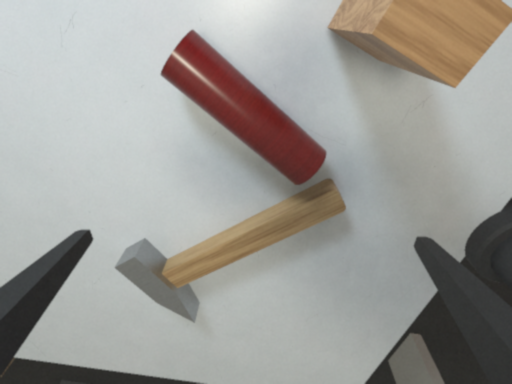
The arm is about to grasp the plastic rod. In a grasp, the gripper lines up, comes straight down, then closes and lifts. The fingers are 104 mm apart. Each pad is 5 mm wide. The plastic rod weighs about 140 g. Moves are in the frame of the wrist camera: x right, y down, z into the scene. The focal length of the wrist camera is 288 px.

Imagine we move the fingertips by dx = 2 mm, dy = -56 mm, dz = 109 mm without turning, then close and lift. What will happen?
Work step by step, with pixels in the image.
Open fingertips: [182, 131] and [330, 133]
Their height above the table: 46 mm
Way in: clear.
Between the pads: nothing. They close 8 mm short of it.
Answer: The fingers miss it, and close on air.
